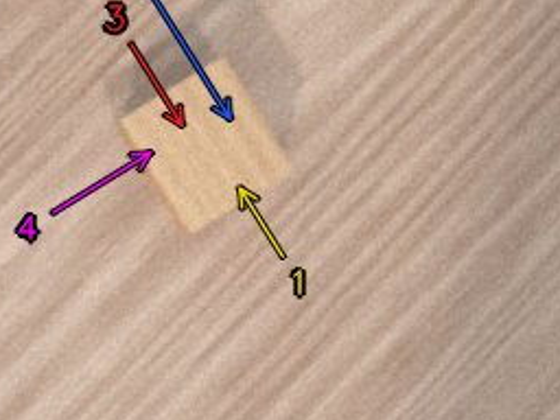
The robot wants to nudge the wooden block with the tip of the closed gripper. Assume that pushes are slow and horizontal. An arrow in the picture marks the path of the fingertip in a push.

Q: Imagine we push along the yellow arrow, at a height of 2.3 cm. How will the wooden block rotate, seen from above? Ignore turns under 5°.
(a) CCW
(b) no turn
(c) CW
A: b
